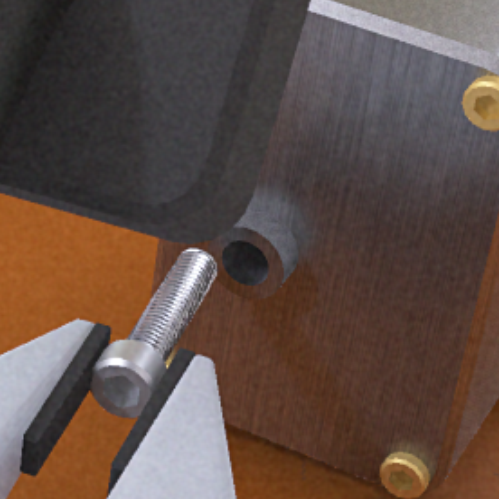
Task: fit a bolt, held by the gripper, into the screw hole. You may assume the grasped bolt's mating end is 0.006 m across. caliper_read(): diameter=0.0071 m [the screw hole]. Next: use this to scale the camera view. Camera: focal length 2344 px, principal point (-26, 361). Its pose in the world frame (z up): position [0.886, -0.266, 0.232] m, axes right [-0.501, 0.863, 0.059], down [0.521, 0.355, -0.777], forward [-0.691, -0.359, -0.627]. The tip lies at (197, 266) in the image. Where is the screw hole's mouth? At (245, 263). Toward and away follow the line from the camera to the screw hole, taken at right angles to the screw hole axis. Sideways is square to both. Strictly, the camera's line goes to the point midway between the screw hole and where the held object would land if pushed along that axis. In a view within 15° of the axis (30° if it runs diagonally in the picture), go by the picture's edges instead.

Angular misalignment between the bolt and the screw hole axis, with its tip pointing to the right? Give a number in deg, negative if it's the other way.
-6
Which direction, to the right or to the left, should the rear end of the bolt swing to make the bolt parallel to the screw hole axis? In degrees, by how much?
6° left
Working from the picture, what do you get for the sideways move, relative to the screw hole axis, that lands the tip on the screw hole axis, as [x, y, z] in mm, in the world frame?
[0.0, 5.1, 0.0]
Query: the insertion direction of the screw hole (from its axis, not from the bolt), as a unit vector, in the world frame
[-1.00, 0.00, 0.00]
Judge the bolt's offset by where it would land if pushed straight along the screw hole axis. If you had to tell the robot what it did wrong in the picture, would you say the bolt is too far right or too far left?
I'd say it's too far left.
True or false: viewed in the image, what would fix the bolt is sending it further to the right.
True
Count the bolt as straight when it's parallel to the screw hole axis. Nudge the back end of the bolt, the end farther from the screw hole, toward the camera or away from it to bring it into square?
Away from it
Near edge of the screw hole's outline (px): (258, 248)
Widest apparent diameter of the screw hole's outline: 51 px
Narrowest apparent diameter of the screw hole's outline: 39 px
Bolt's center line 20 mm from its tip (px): (149, 344)
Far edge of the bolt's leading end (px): (186, 278)
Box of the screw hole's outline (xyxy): [221, 240, 268, 285]
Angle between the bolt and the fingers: 0°
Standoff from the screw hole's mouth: 4.4 mm
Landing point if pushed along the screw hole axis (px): (211, 250)
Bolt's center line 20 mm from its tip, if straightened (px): (131, 341)
